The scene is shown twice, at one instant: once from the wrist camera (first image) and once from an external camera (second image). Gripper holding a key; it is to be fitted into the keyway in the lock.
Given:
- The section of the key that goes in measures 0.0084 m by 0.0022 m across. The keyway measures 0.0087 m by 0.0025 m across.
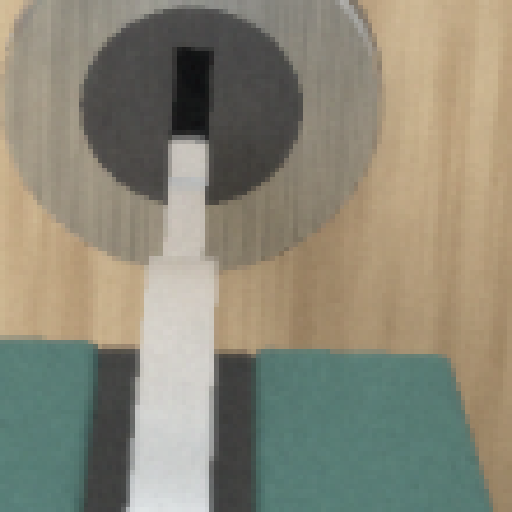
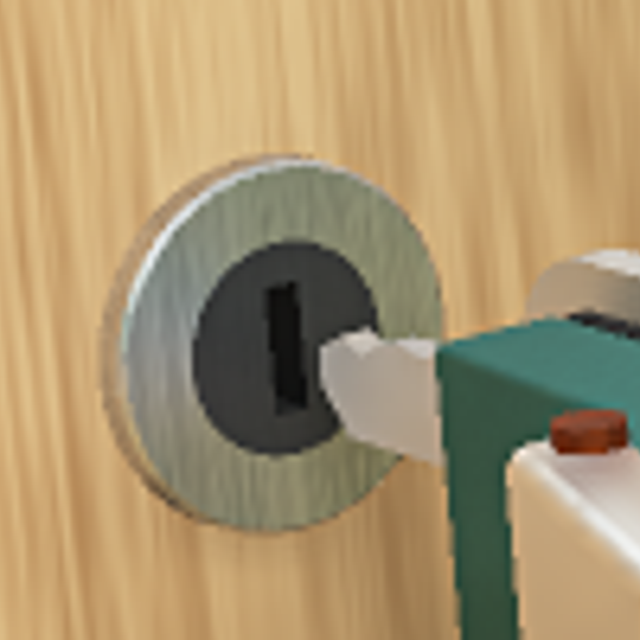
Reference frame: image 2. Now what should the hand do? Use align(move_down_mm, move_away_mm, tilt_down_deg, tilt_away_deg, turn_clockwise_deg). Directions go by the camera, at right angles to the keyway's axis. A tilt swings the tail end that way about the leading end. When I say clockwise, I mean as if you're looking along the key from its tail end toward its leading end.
align(0.0, 0.0, 0, 0, 0)
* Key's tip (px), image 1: (188, 156)
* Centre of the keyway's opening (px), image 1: (191, 108)
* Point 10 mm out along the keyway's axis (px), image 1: (187, 189)
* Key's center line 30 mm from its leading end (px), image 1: (171, 467)
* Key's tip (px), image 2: (334, 363)
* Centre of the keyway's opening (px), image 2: (286, 348)
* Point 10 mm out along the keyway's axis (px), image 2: (367, 373)
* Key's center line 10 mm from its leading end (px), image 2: (416, 389)
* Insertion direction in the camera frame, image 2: [-0.61, -0.16, 0.77]
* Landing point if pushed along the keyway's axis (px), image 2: (285, 348)
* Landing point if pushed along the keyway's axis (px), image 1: (191, 108)
